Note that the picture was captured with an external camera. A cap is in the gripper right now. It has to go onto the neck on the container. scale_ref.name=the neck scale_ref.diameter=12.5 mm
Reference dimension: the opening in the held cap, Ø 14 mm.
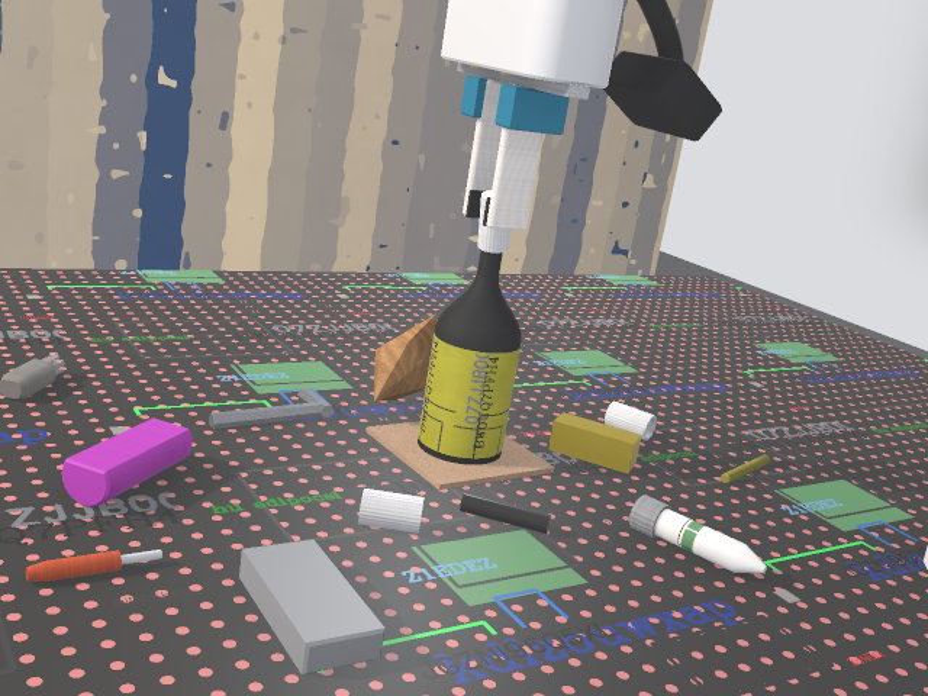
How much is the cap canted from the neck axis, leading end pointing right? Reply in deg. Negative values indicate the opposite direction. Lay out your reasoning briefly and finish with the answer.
Leading end at (493, 246)
10 mm back along its center line: (494, 229)
If it were straight, that would be at (496, 228)
The difference has a component of 1.4 px left
At about 1.82 px/mm, that's 1.4 / 1.82 = 0.8 mm
Its rear end leans asin(0.8 / 10) = 5° that way, so its leading end points right
Answer: +5
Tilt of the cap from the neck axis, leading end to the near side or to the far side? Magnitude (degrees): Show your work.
If it were straight, the cap would be seen about 79° from end-on
It's seen about 67° from end-on
Its rear end leans 79 - 67 = 12° to the near side, so its leading end points to the far side
Answer: far side, 12°
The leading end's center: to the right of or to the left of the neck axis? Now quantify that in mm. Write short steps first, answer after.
Leading end at (493, 246), neck at (491, 251)
Gap along the axis ≈ 4.0 mm
Pushed straight on, it lands at (492, 253)
Its miss has a component of 0.9 px right
Scale that way ≈ 1.8 px/mm
Offset = 0.9 / 1.8 = 0.5 mm
Answer: right, 0.5 mm
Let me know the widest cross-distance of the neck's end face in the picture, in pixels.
22 px
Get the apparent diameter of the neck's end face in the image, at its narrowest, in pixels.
4 px
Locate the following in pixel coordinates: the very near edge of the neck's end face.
(491, 253)
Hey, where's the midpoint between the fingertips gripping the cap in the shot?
(493, 222)
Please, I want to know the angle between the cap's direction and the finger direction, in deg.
13°
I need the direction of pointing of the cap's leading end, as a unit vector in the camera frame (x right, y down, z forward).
[-0.06, 0.87, 0.48]
